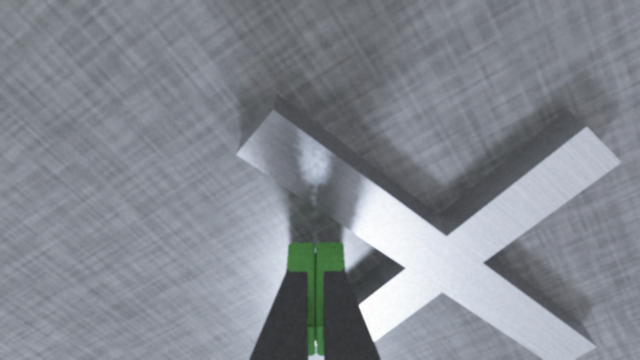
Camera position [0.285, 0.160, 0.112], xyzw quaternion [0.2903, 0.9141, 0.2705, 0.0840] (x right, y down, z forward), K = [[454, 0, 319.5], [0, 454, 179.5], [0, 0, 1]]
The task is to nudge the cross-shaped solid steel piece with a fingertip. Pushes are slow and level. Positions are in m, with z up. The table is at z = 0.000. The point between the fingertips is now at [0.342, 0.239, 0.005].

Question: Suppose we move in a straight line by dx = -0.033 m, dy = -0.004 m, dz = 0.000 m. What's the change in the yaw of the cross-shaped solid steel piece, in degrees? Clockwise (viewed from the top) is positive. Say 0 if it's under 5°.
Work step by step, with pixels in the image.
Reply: The push goes from [316, 257] to [399, 198].
In the image, it goes mostly right.
The center of mass is at [440, 253].
The push's line passes above the center of mass.
Pushing right, above the center of mass, turns it clockwise.
Answer: 19

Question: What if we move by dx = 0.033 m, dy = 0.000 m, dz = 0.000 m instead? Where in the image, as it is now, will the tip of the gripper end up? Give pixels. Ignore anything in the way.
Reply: [236, 299]

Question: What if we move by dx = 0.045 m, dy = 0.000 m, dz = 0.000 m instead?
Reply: [210, 313]
